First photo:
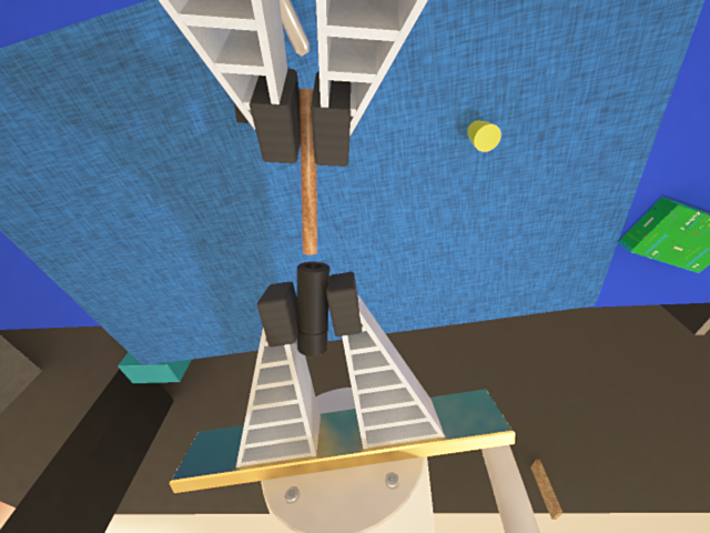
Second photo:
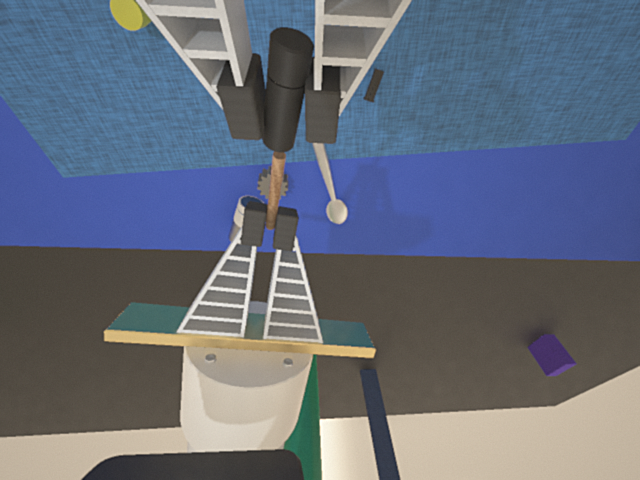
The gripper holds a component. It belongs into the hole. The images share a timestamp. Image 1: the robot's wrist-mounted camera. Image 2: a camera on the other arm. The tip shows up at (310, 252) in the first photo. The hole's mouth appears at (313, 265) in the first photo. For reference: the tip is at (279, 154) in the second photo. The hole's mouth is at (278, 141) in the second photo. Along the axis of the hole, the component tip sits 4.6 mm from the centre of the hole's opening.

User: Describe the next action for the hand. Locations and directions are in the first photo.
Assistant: Shift the component 0.11 cm right and 0.09 cm away from the camera. Then slide it straight in.
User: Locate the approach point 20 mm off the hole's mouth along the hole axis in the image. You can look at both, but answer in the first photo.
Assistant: (314, 201)
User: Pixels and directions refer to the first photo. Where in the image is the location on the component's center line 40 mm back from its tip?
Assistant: (308, 107)
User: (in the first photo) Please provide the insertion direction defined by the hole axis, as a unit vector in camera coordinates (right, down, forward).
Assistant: [-0.05, 0.95, 0.30]
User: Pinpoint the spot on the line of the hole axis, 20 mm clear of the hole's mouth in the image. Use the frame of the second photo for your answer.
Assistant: (272, 182)
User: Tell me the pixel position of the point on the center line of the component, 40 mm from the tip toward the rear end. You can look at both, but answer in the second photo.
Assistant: (270, 221)
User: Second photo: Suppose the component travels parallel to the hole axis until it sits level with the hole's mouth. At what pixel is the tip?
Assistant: (281, 144)
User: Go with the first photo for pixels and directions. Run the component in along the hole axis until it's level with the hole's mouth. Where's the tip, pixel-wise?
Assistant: (309, 266)
